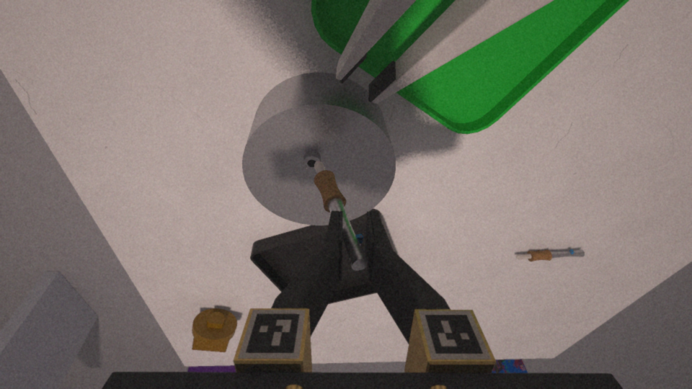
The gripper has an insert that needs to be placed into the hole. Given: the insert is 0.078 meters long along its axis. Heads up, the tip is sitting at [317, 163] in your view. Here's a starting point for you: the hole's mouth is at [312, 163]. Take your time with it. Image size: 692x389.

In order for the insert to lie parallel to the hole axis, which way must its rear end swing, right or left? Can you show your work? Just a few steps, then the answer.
Tip at [317, 163]
50 mm back along its center line: [342, 220]
If it were straight, that would be at [316, 223]
The difference has a component of 25.1 px right
At about 2.01 px/mm, that's 25.1 / 2.01 = 12.5 mm
Its rear end leans asin(12.5 / 50) = 14° that way, so its tip points left
So: Left

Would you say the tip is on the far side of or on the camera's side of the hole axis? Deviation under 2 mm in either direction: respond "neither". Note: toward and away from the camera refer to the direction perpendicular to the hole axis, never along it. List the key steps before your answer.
Tip at [317, 163], hole at [312, 163]
Gap along the axis ≈ 4.0 mm
Pushed straight in, it lands at [317, 159]
Its miss has a component of 4.6 px towards the camera
Scale that way ≈ 1.29 px/mm
Offset = 4.6 / 1.29 = 3.6 mm
So: Camera's side

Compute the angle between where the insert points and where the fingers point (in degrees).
22°

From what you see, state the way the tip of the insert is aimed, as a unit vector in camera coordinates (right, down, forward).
[-0.31, -0.64, 0.70]

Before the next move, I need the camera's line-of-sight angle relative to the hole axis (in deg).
37°
